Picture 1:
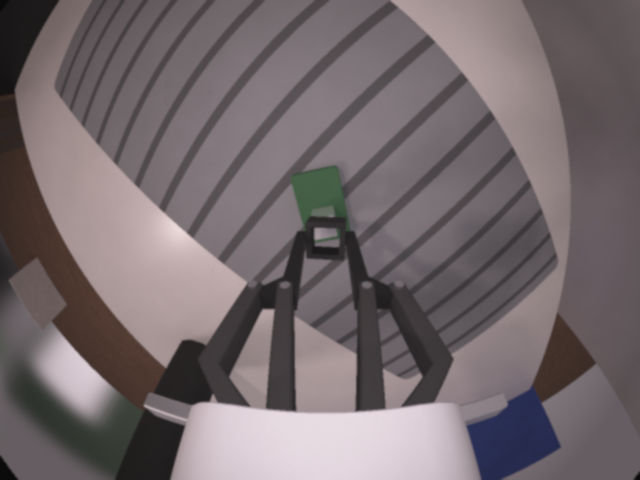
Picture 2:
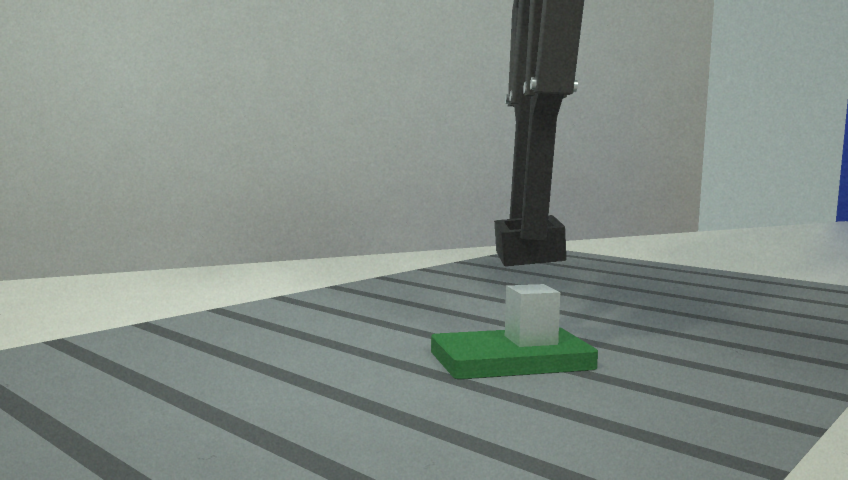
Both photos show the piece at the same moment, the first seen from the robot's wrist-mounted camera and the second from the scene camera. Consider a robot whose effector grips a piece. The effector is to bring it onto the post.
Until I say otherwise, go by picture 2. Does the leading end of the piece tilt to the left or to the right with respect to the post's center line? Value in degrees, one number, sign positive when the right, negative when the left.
5
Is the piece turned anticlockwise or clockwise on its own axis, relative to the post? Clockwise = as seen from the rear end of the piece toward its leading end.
clockwise
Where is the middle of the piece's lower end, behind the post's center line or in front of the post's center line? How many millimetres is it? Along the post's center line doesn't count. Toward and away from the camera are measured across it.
behind, 3.1 mm
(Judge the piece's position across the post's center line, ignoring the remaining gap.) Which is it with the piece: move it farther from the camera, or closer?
Move it closer to the camera, 3.1 mm.
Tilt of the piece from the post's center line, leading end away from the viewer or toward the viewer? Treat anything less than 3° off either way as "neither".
away
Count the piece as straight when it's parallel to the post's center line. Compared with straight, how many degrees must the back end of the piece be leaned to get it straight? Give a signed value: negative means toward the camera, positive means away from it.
+6°
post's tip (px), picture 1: (323, 227)
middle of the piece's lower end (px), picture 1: (327, 234)
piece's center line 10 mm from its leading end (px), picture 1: (325, 239)
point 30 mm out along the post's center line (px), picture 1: (321, 246)
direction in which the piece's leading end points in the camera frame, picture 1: [0.12, -0.33, 0.94]
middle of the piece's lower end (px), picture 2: (530, 256)
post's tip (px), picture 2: (532, 288)
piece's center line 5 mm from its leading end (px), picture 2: (529, 244)
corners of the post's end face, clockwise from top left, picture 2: (506, 285), (543, 284), (560, 292), (521, 294)
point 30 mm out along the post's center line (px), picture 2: (535, 218)
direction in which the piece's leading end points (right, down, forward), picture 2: [0.09, 0.97, 0.23]
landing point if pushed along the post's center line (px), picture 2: (529, 287)
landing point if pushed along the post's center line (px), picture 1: (328, 226)
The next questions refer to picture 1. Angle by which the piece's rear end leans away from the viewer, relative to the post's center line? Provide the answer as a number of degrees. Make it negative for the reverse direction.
-6
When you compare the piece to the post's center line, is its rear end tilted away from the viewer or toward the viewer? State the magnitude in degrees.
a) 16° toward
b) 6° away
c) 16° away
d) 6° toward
d
